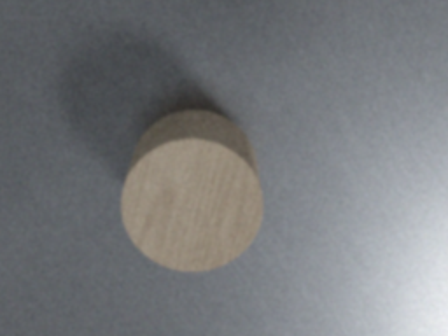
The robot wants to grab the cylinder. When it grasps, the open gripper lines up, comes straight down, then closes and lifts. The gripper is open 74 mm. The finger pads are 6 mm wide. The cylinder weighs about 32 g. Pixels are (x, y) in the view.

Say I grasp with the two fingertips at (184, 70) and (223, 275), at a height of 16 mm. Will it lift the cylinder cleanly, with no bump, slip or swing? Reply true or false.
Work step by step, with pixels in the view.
Way in: clear.
The fingers overlap it by 18 mm from their tips.
Width at the pads: 44 mm
Once gripped, the pads press on it head-on.
Weight: about 32 g
Center of mass: (193, 188), 4 mm horizontally from the middle of where it's gripped
The pads can hold that.
Answer: true
